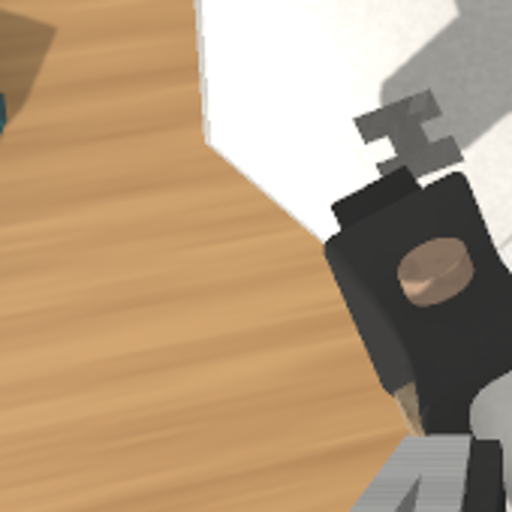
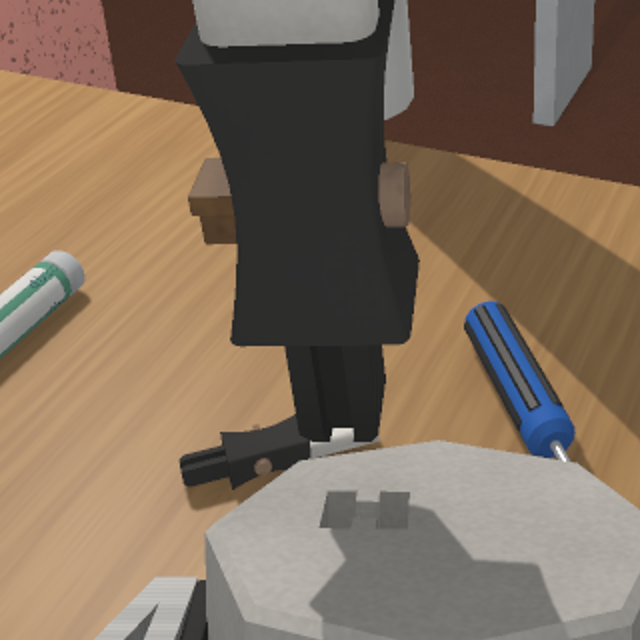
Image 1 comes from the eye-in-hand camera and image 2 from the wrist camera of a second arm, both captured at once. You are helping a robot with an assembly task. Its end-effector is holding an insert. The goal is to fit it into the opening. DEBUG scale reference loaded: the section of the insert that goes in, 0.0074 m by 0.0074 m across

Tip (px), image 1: (377, 211)
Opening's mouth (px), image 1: (408, 139)
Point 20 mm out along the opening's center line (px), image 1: (378, 257)
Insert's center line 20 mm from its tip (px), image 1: (444, 311)
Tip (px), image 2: (345, 419)
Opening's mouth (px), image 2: (366, 509)
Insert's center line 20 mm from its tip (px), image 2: (322, 250)
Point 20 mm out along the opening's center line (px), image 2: (365, 300)
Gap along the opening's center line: 0.0075 m
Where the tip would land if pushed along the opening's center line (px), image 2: (346, 495)
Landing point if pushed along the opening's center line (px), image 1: (388, 169)

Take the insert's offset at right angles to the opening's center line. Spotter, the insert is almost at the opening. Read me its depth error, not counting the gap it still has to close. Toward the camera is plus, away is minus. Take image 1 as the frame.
-3.6 mm

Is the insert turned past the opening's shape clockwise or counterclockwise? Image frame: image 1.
clockwise

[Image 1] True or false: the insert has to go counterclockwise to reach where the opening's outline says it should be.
True.

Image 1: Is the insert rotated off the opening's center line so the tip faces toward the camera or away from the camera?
Away

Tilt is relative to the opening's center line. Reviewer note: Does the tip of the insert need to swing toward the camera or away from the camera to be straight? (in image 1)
The tip needs to swing 12° toward the camera.
